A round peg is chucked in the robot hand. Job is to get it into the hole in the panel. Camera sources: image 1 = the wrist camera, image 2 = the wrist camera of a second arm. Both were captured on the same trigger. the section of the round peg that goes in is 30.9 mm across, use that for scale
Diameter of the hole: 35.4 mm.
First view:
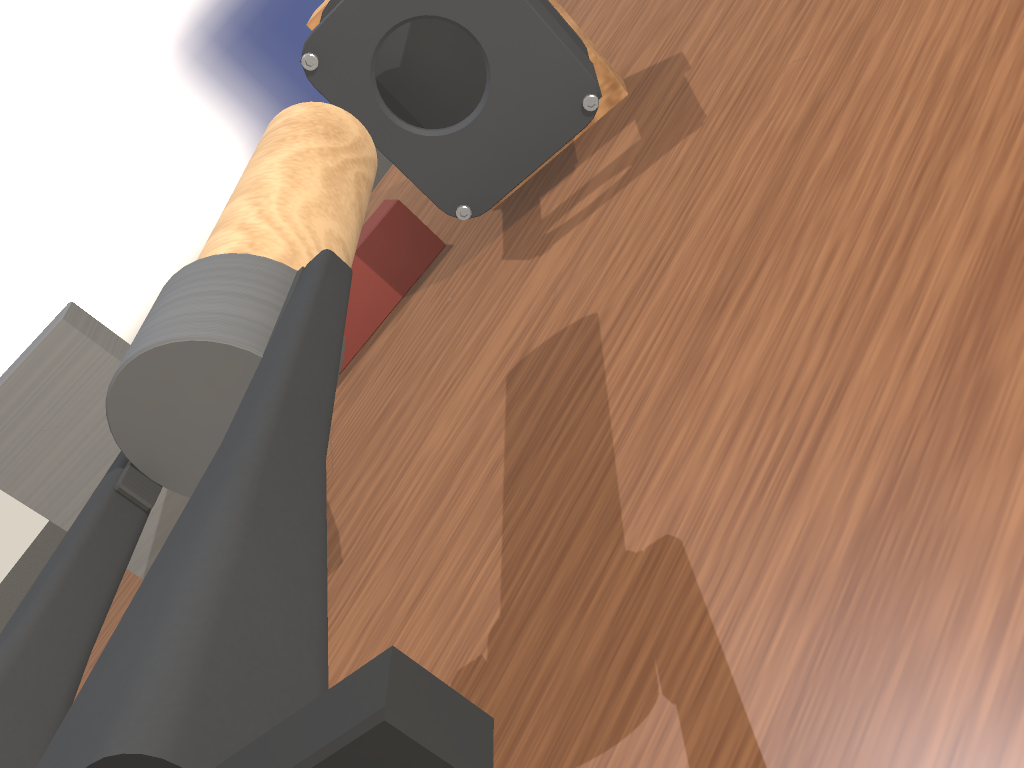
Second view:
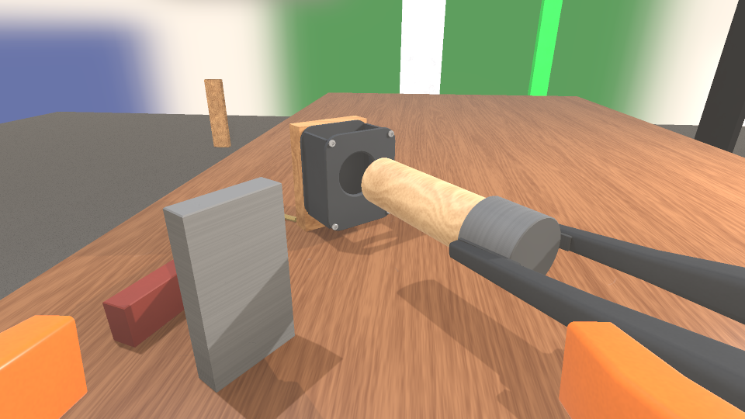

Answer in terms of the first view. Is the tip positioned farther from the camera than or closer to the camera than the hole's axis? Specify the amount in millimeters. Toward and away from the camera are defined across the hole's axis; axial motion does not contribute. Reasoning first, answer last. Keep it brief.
The first view: tip at [319, 157], hole at [430, 77]
The second view: tip at [381, 180], hole at [358, 174]
Let g be the gap along the axis, d the offset away from the first view's camera, and s the offset to the right in the first view
s ≈ -23.9 mm
In the first view it looks 26.2 mm out along the axis: 0.3 g + 0.95 d + 0.12 s = 26.2
In the second view it looks 15.2 mm out along the axis: 0.62 g - 0.41 d + 0.67 s = 15.2
Solving: g = 58.4 mm, d = 12.2 mm
Answer: Farther, 12.2 mm

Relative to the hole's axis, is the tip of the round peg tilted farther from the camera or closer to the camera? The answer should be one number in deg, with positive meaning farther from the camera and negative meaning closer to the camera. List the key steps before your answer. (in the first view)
If it were straight, the round peg would be seen about 23° from end-on
It's seen about 25° from end-on
Its tail end leans 25 - 23 = 2° farther from the camera, so its tip points closer to the camera
Answer: -2

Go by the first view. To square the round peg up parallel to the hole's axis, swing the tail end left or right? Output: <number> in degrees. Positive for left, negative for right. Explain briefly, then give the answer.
Tip at [319, 157]
50 mm back along its center line: [285, 246]
If it were straight, that would be at [287, 240]
The difference has a component of 0.5 px left
At about 4.56 px/mm, that's 0.5 / 4.56 = 0.1 mm
Its tail end leans asin(0.1 / 50) = 0° that way
Answer: 0

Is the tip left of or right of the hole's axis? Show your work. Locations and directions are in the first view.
Tip at [319, 157], hole at [430, 77]
Gap along the axis ≈ 58.4 mm
Pushed straight in, it lands at [346, 89]
Its miss has a component of 77.5 px left
Scale that way ≈ 3.24 px/mm
Offset = 77.5 / 3.24 = 23.9 mm
Answer: Left
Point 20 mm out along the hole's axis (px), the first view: [426, 98]
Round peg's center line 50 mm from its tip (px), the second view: [433, 206]
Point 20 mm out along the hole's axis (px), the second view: [373, 180]
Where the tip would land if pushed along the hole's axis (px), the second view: [334, 160]

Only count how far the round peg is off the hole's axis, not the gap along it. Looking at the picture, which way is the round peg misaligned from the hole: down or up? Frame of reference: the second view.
Up
